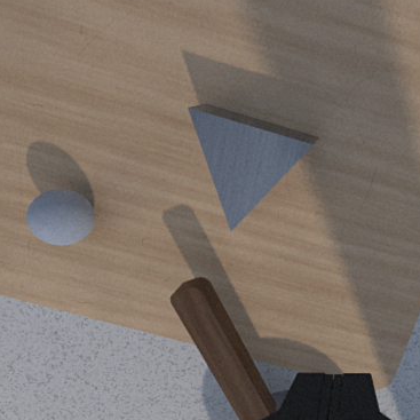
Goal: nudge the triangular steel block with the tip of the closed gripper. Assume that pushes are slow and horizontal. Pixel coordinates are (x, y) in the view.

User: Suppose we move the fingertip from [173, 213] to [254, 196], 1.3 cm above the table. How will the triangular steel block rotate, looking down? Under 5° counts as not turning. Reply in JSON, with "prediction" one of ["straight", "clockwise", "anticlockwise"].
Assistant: {"prediction": "anticlockwise"}
